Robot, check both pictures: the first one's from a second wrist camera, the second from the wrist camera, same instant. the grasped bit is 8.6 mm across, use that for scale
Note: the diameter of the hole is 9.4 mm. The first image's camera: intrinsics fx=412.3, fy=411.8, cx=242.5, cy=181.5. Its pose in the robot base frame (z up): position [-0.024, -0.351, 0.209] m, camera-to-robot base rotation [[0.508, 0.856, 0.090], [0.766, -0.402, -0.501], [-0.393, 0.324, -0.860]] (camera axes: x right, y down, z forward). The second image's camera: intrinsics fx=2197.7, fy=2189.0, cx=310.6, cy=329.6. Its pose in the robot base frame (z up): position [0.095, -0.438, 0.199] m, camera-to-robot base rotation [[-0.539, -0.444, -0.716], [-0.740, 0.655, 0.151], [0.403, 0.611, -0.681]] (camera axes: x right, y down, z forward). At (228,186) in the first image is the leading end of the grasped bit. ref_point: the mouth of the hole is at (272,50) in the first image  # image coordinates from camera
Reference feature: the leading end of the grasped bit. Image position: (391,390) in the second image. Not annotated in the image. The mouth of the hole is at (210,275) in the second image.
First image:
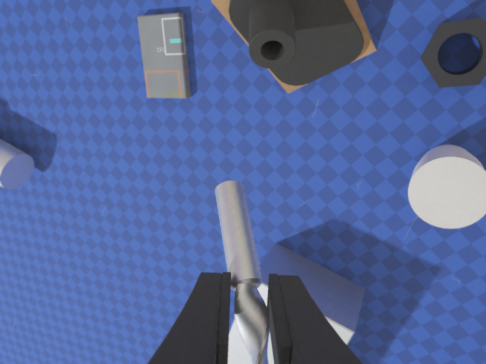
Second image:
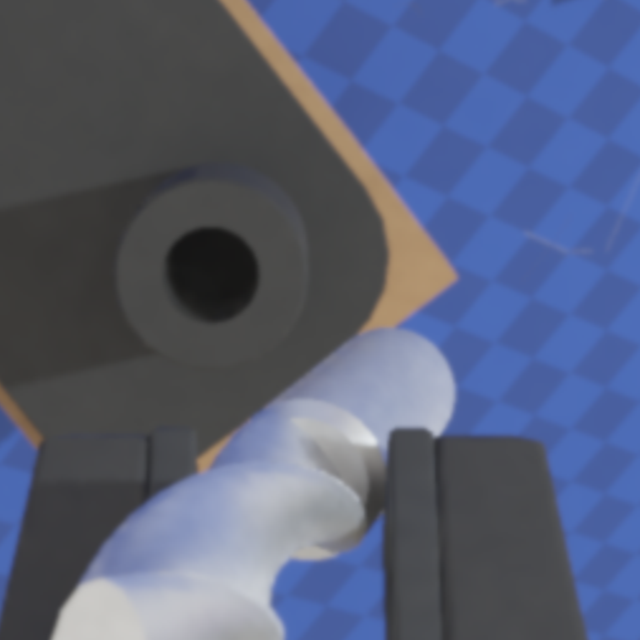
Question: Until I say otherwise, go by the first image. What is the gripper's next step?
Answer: Tilt the grasped bit's back end 11 degrees left, pivoting on its leading end. Shift the grasped bit 14.3 mm right and 1.0 mm away from the camera. Then push it straight in.

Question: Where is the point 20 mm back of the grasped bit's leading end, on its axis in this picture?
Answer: (239,246)

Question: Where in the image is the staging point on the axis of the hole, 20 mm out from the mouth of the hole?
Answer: (273,86)

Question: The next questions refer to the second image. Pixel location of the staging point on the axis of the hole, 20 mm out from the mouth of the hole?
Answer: (202,301)

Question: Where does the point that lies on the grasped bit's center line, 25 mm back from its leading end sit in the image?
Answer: (325,459)

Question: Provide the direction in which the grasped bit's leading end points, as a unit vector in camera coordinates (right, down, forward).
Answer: [0.18, -0.13, 0.98]

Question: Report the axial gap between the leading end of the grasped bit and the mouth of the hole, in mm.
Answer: 64.9

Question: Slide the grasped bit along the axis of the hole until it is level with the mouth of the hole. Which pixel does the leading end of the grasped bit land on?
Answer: (361,277)

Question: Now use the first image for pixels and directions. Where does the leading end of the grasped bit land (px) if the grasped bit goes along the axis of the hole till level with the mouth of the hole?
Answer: (235,48)

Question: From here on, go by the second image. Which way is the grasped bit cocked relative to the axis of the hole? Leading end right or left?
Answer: right

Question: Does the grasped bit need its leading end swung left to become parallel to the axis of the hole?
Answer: yes
